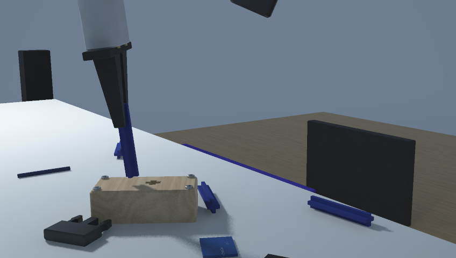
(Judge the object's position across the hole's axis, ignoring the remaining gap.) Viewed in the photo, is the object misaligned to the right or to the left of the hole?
Left

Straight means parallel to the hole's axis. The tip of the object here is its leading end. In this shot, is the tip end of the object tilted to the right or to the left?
It's tilted to the right.

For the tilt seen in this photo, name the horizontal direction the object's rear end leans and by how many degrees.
Left, 6.1°

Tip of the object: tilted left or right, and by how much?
Right by 6.1°
